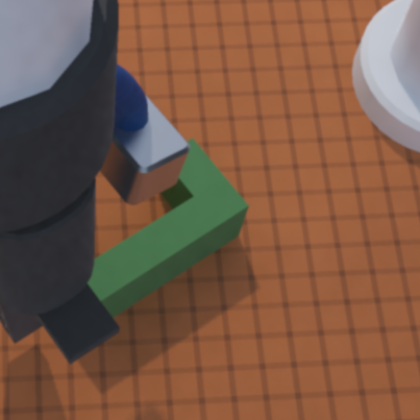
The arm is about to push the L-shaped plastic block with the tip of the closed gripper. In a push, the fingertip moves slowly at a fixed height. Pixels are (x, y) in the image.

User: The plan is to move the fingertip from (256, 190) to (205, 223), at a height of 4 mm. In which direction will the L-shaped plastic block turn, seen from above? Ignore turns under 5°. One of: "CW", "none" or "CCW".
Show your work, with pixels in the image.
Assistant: In the image, it goes mostly left.
The center of mass is at (164, 238). Projected to the push's height, it's at (162, 249).
The push's line passes through the center of mass.
Pushing left, through the center of mass, slides it with almost no turn.
Answer: none
